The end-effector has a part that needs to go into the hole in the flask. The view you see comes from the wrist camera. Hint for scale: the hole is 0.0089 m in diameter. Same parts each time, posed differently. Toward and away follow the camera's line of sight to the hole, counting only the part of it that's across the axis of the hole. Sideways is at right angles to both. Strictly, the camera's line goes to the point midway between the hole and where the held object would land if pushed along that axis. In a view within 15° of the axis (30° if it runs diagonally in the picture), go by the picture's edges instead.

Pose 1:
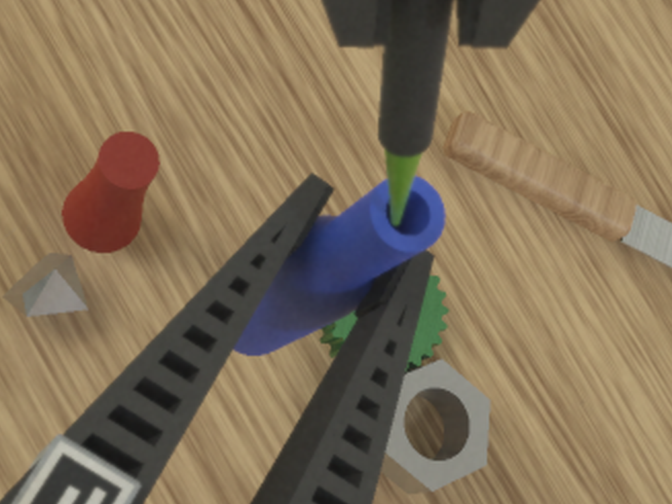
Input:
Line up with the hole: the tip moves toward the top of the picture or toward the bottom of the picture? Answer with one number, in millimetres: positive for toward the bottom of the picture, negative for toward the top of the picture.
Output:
-2

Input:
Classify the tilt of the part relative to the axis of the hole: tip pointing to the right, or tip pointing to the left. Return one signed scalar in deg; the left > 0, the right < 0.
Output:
-18

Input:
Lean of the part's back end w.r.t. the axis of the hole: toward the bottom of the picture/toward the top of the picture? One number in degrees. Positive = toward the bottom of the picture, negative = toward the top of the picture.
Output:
-12

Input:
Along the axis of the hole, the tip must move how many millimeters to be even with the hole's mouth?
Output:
1 mm

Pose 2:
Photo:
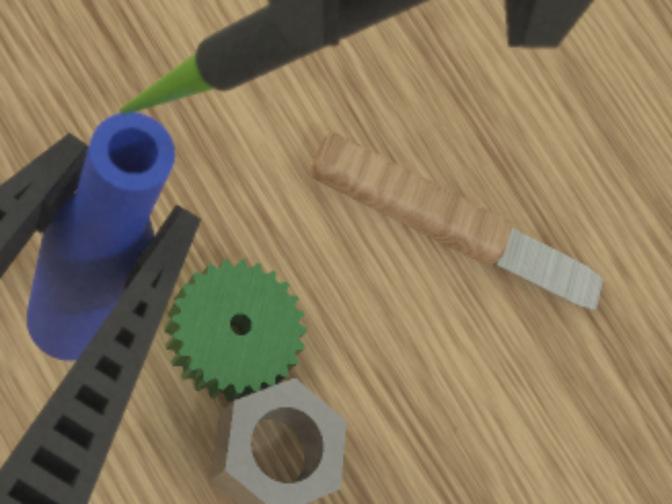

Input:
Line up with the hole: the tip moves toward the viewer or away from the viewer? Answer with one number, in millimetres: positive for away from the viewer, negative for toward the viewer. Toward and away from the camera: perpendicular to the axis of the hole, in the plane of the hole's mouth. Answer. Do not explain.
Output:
-5

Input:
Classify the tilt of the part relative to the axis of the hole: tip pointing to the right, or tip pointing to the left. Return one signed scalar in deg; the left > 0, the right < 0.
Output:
22

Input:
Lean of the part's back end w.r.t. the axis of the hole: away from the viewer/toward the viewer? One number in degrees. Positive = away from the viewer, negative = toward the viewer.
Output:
-2

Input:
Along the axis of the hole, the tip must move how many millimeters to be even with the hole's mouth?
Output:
4 mm

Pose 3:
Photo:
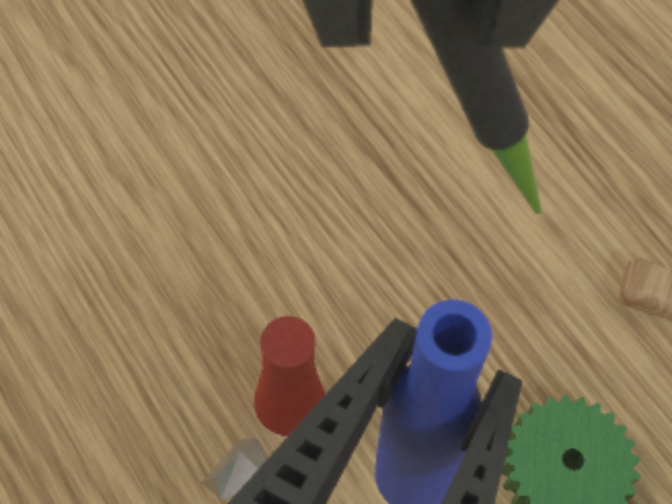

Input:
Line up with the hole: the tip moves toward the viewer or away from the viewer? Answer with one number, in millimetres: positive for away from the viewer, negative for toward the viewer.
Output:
-17

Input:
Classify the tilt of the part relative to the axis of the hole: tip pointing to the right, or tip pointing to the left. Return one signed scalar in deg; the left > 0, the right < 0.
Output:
-18

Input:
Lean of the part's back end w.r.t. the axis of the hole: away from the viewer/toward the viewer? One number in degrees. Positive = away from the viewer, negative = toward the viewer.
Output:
-7

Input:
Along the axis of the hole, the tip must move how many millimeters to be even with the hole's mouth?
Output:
29 mm

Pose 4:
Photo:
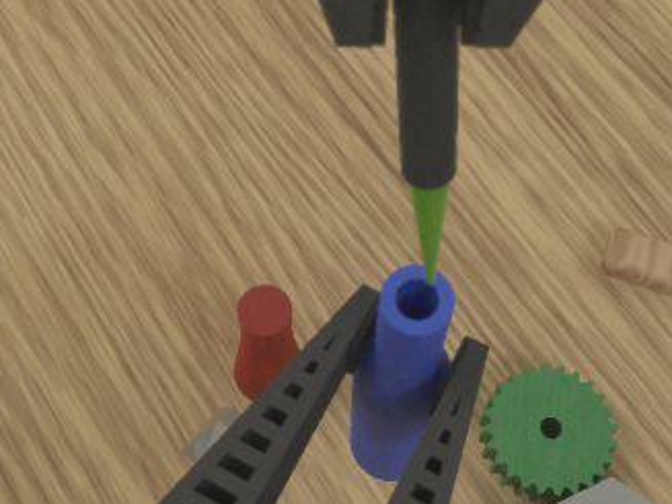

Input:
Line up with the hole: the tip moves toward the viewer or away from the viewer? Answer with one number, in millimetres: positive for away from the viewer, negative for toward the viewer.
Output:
5

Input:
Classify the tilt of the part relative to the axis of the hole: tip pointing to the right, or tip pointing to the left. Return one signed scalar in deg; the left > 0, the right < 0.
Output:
-7

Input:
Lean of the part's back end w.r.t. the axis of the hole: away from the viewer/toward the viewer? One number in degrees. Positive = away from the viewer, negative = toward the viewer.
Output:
11

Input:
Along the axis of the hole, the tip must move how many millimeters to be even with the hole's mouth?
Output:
23 mm

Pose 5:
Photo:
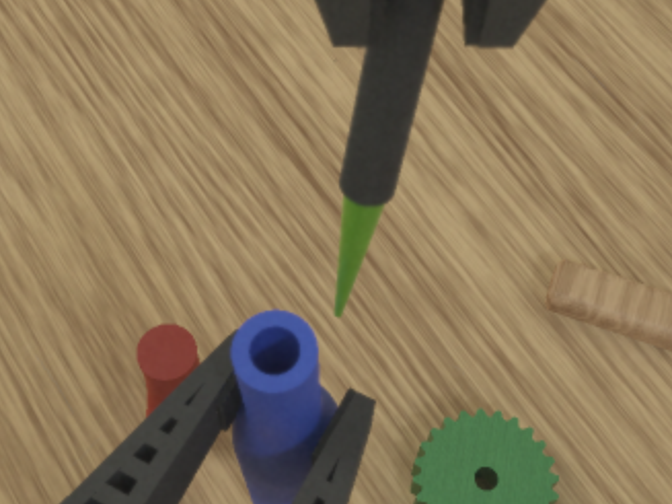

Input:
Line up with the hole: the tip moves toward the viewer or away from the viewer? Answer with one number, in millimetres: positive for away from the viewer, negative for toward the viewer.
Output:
-5

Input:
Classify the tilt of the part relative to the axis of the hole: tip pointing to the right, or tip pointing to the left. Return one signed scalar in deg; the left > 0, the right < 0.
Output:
9

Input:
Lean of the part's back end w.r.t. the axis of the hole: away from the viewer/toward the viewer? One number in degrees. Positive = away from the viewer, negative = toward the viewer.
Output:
16

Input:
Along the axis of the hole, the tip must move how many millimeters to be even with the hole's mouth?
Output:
3 mm

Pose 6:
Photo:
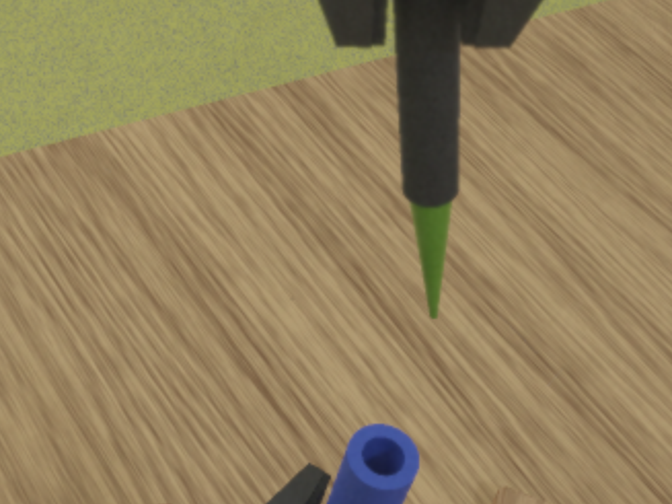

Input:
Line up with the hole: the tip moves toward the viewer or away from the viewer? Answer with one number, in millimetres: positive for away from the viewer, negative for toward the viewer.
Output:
-1

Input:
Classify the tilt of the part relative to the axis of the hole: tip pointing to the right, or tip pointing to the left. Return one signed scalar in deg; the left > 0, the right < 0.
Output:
-14

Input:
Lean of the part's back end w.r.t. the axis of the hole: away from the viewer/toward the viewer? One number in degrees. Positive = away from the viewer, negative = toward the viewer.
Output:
-6

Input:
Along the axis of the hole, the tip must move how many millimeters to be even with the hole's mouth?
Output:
44 mm

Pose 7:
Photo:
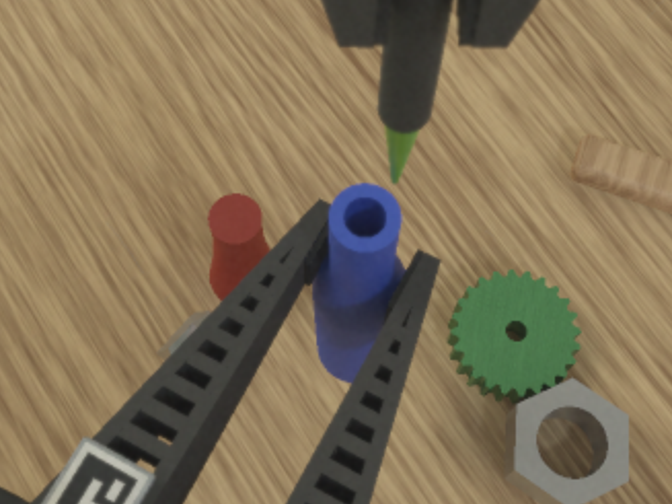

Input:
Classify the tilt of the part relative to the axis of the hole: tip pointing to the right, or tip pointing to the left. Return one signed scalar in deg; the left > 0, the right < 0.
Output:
0

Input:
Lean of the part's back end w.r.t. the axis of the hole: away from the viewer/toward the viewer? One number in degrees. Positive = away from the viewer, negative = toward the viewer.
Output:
0

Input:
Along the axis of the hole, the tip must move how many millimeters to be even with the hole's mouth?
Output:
21 mm

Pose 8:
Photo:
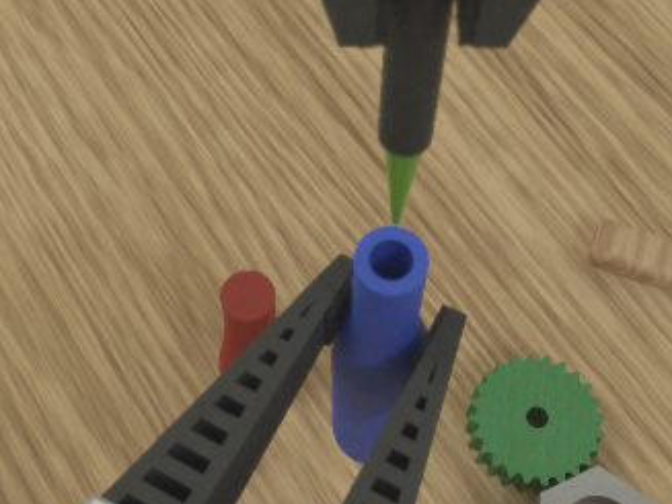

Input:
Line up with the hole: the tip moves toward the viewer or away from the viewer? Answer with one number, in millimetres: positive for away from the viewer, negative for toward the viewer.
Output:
0

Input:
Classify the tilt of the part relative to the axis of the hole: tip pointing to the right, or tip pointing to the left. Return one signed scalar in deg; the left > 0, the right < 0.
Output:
0

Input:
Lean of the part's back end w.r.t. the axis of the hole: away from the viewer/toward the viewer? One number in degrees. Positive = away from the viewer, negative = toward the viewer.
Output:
0

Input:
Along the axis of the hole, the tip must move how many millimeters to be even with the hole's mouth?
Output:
17 mm
